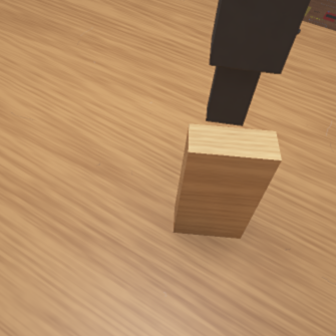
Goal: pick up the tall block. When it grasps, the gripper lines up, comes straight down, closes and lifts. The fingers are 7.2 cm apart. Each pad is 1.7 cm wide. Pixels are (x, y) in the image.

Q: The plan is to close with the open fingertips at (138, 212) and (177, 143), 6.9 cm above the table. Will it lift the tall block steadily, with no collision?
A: No.
